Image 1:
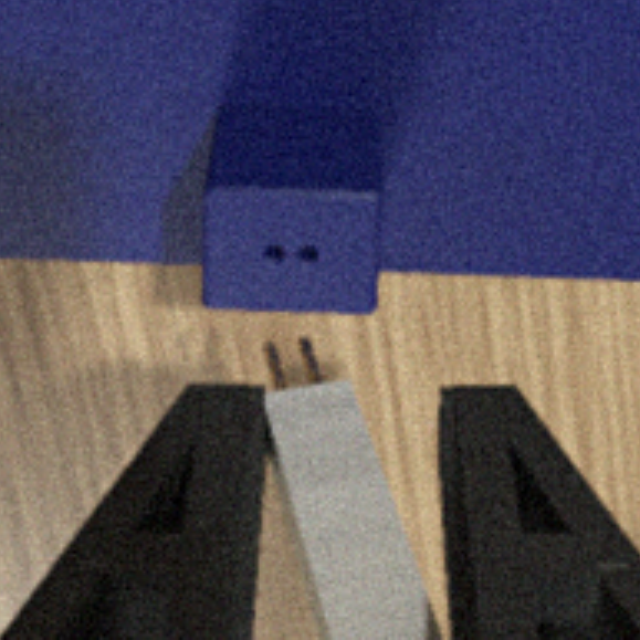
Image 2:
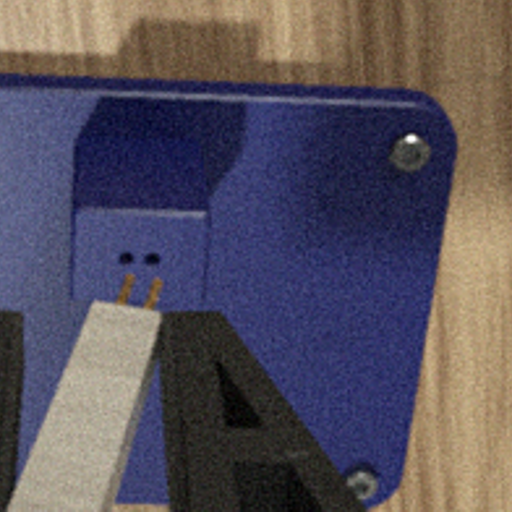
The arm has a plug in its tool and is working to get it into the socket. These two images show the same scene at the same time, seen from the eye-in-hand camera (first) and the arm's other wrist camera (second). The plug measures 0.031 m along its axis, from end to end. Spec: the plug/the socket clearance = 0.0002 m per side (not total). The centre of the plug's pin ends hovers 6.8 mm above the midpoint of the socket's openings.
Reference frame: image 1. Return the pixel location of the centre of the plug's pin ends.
x=286, y=344
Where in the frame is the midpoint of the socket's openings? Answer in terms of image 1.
x=291, y=255
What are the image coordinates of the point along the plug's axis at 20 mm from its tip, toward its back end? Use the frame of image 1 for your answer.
x=356, y=567
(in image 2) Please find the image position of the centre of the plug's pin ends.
x=143, y=280
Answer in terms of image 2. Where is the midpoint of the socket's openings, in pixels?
x=139, y=259
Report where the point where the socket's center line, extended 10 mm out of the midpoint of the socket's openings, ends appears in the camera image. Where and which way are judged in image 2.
x=143, y=330
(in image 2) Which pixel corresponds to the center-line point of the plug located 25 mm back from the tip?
x=69, y=486
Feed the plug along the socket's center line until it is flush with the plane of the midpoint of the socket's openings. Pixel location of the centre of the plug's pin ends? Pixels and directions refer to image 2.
x=141, y=234
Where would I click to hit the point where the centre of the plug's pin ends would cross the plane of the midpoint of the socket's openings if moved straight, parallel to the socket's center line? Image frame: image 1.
x=290, y=287
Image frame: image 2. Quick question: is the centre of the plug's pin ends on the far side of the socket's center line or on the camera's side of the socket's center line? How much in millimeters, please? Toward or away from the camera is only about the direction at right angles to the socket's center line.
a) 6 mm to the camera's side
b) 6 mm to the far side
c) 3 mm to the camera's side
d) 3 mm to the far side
c
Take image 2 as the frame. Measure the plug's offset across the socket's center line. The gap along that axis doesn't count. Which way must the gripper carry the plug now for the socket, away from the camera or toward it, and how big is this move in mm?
Away from the camera, 3 mm.
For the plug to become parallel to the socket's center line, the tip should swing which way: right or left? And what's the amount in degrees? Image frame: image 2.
Left, 14°
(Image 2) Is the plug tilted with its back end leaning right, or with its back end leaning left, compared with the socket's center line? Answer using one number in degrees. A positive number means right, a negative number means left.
-14
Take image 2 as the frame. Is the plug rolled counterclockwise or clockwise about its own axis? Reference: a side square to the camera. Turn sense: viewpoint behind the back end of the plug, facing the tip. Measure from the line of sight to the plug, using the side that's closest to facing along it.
Counterclockwise
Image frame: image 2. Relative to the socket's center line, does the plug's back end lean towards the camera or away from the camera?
Towards
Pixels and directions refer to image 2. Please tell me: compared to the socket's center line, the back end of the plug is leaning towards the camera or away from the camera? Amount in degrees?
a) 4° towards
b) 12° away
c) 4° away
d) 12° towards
a
